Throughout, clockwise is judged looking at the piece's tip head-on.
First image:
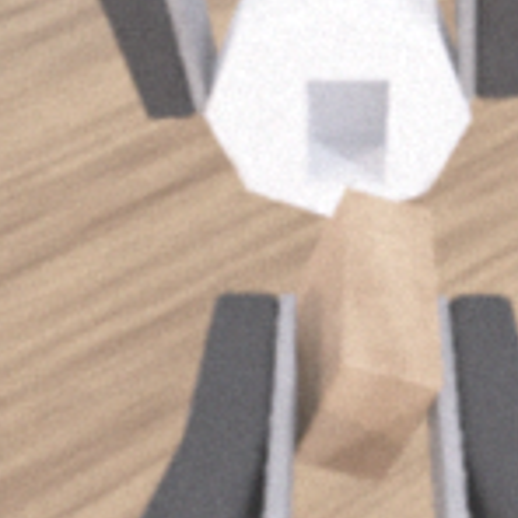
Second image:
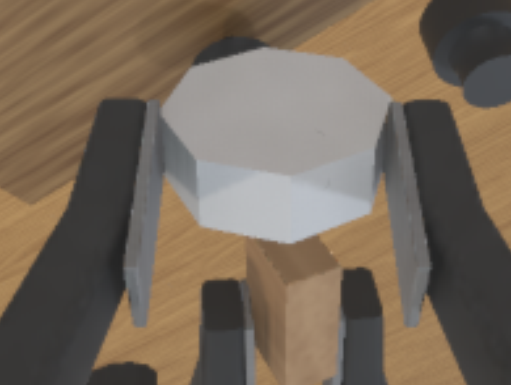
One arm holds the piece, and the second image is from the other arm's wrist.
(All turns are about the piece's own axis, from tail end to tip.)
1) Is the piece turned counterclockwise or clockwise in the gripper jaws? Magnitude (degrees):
counterclockwise, 20°
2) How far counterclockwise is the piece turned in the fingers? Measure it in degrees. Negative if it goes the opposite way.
20
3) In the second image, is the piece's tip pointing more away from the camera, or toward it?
toward
